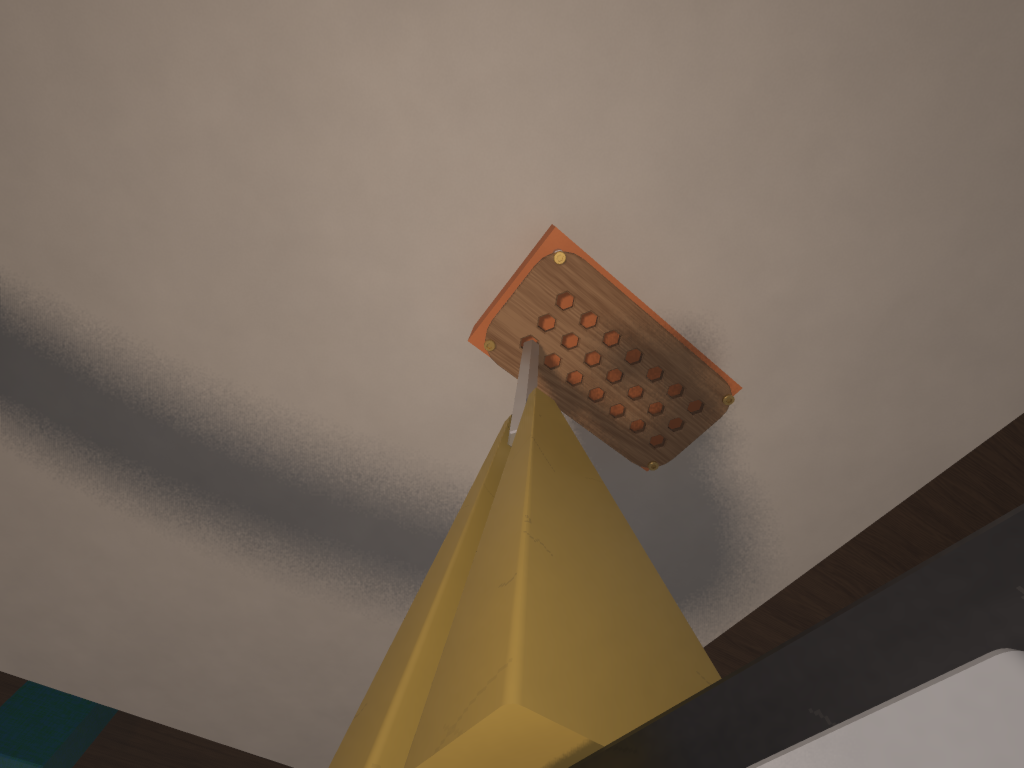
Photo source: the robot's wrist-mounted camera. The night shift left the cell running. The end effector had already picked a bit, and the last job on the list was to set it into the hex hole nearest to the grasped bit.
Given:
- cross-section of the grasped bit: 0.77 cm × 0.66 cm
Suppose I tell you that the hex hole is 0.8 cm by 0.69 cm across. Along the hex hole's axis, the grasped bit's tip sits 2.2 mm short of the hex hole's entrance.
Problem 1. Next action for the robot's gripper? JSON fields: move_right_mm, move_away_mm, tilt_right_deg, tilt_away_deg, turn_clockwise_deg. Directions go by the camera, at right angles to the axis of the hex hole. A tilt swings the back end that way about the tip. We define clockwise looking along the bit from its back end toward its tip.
{"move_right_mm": -0.6, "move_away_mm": -0.5, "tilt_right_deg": 3, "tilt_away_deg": 0, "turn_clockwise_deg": 0}
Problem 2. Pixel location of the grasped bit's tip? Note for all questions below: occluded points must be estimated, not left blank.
(530, 347)
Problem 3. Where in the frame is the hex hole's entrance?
(529, 344)
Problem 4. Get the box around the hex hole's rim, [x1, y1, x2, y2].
[520, 336, 537, 352]
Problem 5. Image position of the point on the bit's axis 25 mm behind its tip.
(528, 369)
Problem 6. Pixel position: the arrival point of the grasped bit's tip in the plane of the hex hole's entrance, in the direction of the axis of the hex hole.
(530, 345)
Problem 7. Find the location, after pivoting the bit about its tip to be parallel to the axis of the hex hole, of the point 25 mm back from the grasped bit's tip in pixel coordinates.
(531, 369)
